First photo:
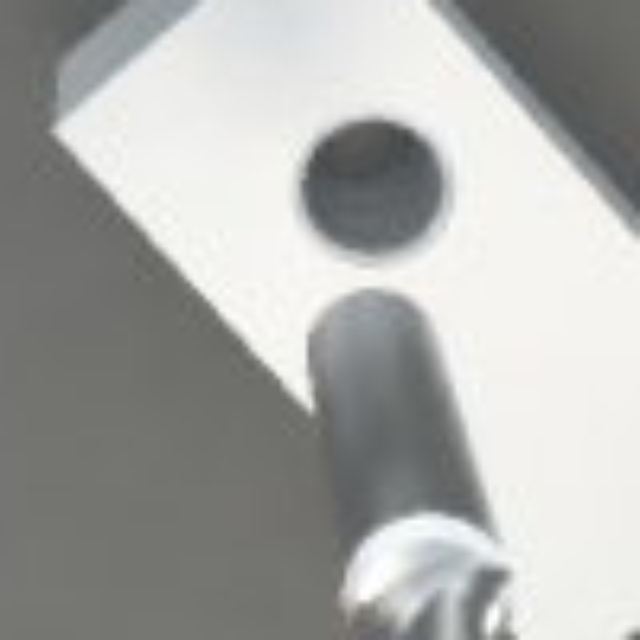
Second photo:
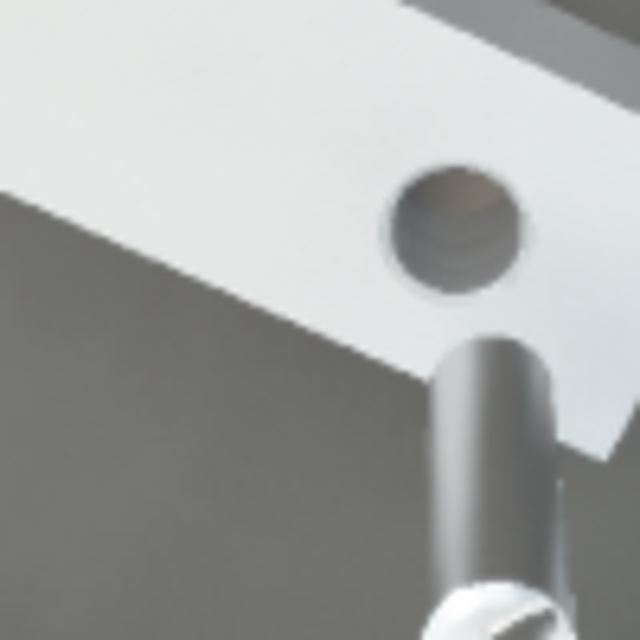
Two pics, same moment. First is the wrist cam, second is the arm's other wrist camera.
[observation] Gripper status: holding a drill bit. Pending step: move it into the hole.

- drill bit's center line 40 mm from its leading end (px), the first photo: [427, 589]
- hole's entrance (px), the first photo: [373, 190]
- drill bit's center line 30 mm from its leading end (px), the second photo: [496, 572]
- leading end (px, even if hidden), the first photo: [372, 348]
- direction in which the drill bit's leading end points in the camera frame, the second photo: [-0.02, -0.36, 0.93]
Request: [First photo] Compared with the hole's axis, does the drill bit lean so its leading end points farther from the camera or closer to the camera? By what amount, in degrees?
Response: farther, 1°
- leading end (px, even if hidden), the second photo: [490, 389]
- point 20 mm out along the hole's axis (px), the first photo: [395, 265]
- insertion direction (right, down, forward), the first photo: [0.09, -0.25, 0.96]
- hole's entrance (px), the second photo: [456, 234]
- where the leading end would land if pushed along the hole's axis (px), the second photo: [490, 220]
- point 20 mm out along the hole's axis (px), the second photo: [453, 315]
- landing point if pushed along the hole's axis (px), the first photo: [333, 190]
